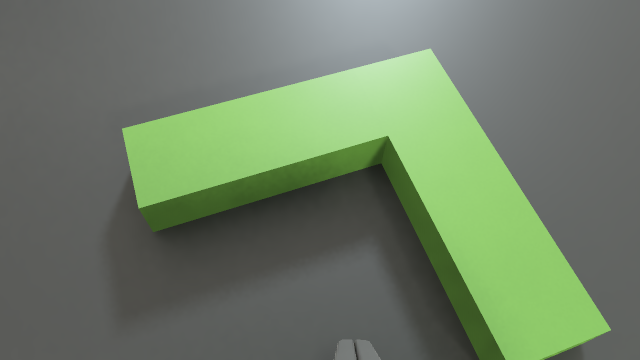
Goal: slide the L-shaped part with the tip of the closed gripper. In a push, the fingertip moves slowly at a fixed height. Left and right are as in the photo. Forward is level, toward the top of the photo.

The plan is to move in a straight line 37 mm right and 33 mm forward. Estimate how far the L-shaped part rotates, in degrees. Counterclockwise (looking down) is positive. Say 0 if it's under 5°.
23
